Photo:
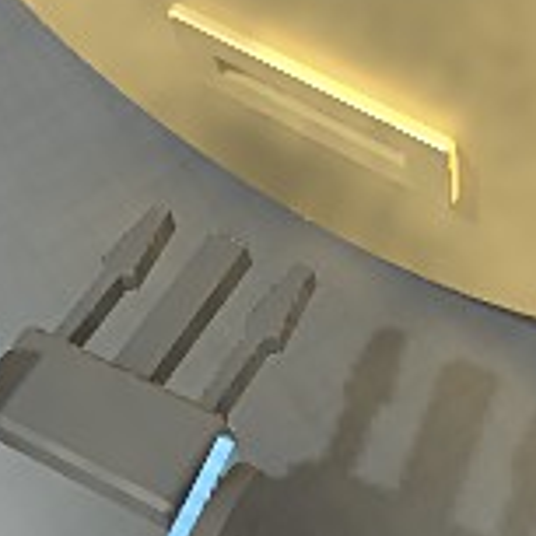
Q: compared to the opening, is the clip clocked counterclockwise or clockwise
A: counterclockwise

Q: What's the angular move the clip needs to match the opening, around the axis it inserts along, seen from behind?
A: 12 degrees clockwise

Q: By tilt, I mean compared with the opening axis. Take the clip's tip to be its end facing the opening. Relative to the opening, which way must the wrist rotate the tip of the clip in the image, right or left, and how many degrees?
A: Left, 3 degrees

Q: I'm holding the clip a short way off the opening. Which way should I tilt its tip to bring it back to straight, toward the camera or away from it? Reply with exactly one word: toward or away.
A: toward

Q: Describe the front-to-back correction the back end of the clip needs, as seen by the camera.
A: Leaning away from the camera

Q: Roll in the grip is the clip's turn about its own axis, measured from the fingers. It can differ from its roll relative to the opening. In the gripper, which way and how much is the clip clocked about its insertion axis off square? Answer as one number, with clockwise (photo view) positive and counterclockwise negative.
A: -11°

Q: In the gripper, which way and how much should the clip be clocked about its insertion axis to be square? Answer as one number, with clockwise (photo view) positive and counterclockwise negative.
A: 11°

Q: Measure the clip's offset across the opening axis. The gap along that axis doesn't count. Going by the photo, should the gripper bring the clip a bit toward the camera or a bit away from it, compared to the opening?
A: A bit toward the camera, 7.8 mm.
